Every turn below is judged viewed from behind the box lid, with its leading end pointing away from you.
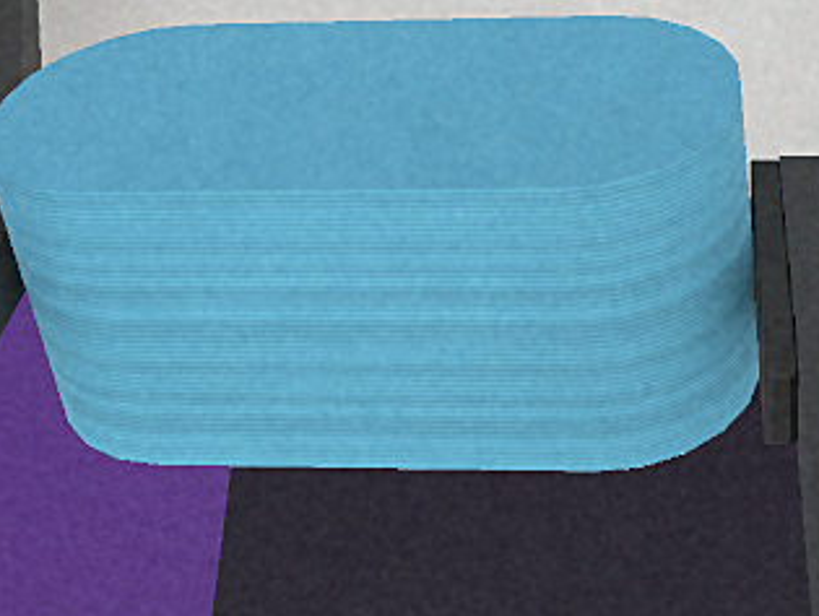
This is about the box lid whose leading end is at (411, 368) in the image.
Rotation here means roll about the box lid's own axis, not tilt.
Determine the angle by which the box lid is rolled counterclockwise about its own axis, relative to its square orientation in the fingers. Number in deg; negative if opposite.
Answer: -7
